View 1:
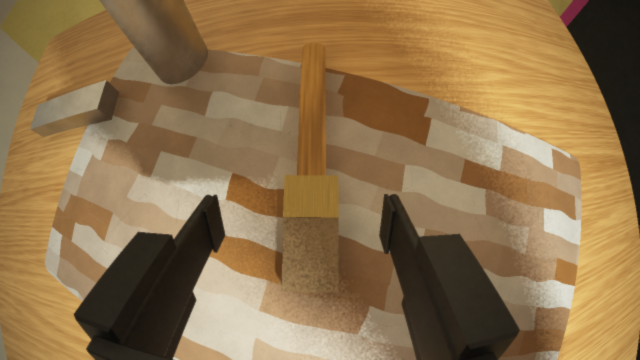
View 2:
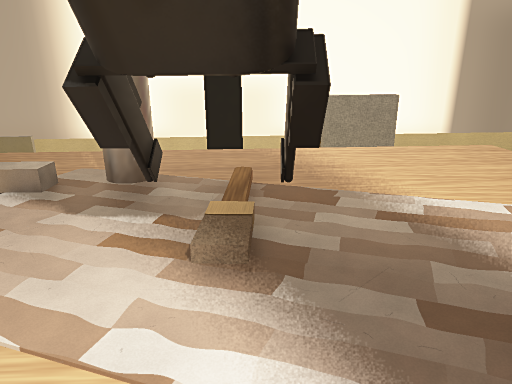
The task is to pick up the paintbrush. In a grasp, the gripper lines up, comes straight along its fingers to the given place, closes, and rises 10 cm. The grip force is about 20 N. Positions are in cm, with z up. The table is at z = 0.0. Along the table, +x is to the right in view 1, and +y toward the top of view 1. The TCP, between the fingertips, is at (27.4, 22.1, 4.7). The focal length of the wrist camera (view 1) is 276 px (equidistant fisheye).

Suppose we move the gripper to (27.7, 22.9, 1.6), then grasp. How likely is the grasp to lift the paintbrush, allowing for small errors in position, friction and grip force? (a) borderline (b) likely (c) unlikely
b
